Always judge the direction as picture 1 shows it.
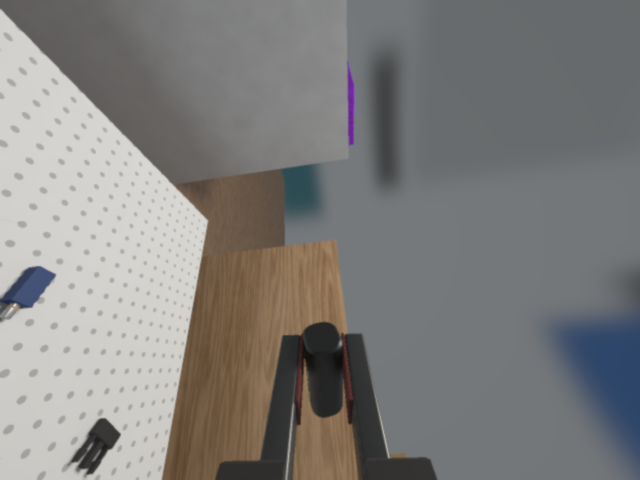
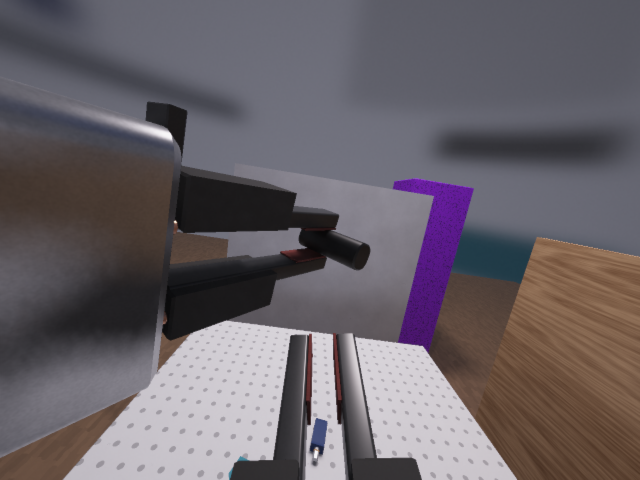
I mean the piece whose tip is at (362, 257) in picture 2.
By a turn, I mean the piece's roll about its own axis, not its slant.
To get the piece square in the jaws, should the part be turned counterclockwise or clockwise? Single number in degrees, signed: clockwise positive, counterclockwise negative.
+14.6
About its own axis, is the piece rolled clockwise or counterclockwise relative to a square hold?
Counterclockwise
